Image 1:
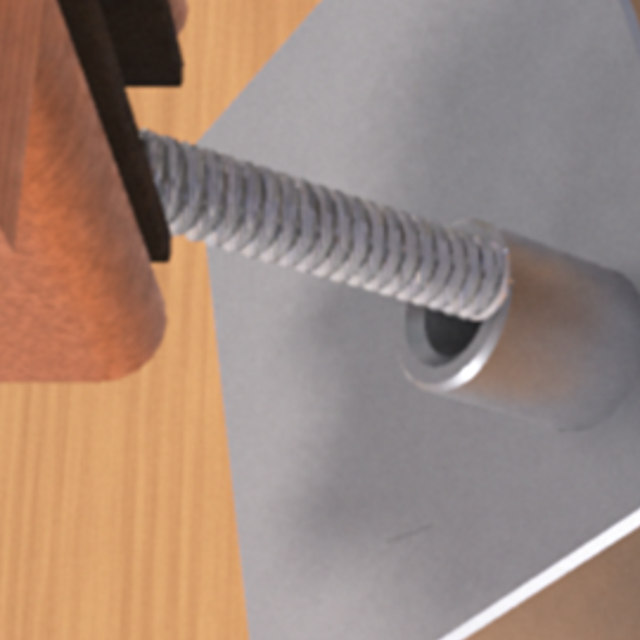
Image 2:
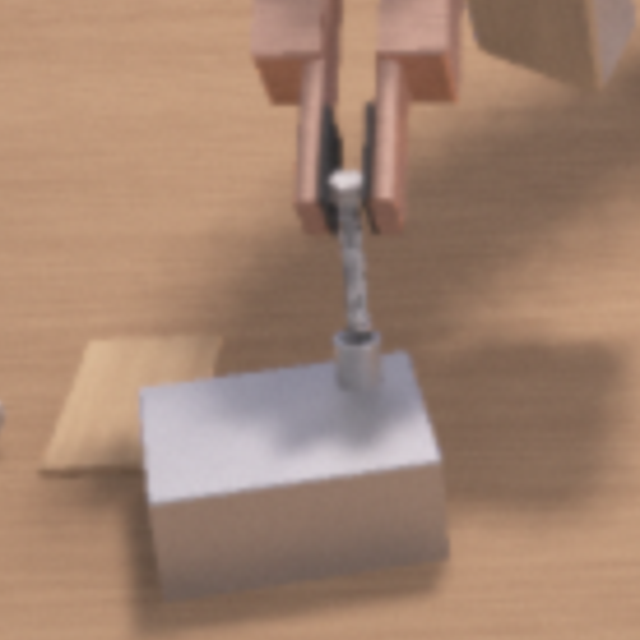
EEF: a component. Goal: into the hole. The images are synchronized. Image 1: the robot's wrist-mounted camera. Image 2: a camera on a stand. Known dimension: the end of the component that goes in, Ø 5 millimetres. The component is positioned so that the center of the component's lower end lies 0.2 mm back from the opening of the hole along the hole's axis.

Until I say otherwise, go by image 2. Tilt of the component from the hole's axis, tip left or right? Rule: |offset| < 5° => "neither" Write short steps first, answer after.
Tip at x=358, y=328
30 mm back along its center line: x=349, y=215
If it were straight, that would be at x=345, y=214
The difference has a component of 3.7 px right
At about 4.4 px/mm, that's 3.7 / 4.4 = 0.8 mm
Its tail end leans asin(0.8 / 30) = 2° that way, so its tip points left
Final answer: neither
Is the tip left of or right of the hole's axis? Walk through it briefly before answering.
Tip at x=358, y=328, hole at x=355, y=337
Gap along the axis ≈ 0.2 mm
Pushed straight in, it lands at x=358, y=329
Its miss has a component of 3.1 px right
Scale that way ≈ 4.29 px/mm
Offset = 3.1 / 4.29 = 0.7 mm
Final answer: Right
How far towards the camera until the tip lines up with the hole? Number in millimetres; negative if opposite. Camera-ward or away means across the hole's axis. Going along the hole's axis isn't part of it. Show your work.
Image 2: tip at x=358, y=328, hole at x=355, y=337
Image 1: tip at x=486, y=281, hole at x=446, y=302
Let g be the gap along the axis, d the offset away from image 2's camera, and s the offset to the right in image 2
s ≈ 0.7 mm
In image 2 it looks 2.0 mm out along the axis: 0.88 g + 0.47 d = 2.0
In image 1 it looks -1.8 mm out along the axis: 0.8 g - 0.45 d - 0.39 s = -1.8
Solving: g = 0.2 mm, d = 3.8 mm
Final answer: 3.8
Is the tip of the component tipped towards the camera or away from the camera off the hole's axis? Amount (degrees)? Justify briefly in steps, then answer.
If it were straight, the component would be seen about 62° from end-on
It's seen about 61° from end-on
Its tail end leans 62 - 61 = 1° towards the camera, so its tip points away from the camera
Final answer: Away, 1°
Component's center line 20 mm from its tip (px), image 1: x=194, y=193
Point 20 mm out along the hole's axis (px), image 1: x=162, y=208
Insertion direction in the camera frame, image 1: [0.78, 0.25, 0.58]
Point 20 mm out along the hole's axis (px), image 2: x=347, y=261
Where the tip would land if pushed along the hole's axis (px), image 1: x=489, y=282
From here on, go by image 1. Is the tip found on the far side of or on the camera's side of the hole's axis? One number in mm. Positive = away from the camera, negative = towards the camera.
-3.4
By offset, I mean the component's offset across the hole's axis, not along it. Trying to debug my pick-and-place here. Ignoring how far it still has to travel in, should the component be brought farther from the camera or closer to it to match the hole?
Farther
